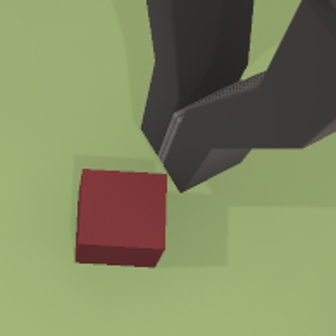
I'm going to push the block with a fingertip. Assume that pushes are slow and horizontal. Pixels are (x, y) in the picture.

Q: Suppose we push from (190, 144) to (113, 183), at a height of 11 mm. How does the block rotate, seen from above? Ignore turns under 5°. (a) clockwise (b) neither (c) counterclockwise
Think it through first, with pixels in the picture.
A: In the picture, it goes mostly left.
The center of mass is at (119, 219). Projected to the push's height, it's at (120, 215).
The push's line passes above the center of mass.
Pushing left, above the center of mass, turns it counterclockwise.
Answer: c
